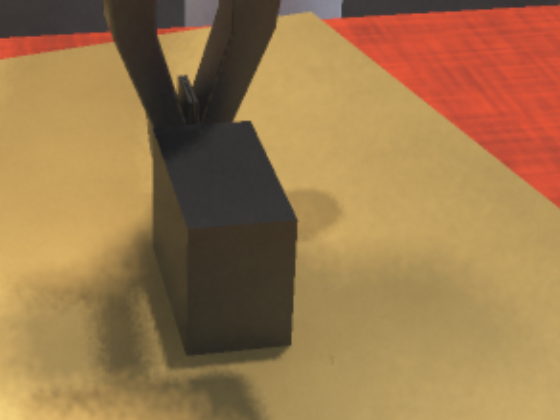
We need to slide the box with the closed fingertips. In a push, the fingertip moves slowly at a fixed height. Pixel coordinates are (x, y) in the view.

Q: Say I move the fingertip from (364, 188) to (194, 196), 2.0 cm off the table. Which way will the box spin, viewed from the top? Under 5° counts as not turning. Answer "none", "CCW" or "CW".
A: CCW
